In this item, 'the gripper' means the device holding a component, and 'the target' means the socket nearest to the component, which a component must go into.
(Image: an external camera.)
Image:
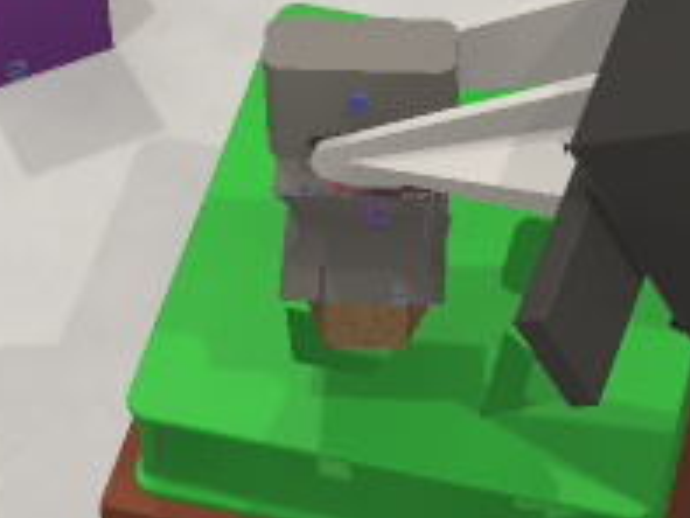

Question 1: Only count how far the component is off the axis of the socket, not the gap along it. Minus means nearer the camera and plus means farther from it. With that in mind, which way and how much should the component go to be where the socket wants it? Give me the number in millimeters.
+2 mm
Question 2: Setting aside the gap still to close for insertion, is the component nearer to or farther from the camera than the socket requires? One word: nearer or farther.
nearer
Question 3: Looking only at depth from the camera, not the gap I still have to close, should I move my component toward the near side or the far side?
Toward the far side.
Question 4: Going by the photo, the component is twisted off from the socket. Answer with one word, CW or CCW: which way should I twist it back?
CW
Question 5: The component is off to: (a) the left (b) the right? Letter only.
b
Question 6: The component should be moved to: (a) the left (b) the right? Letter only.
a
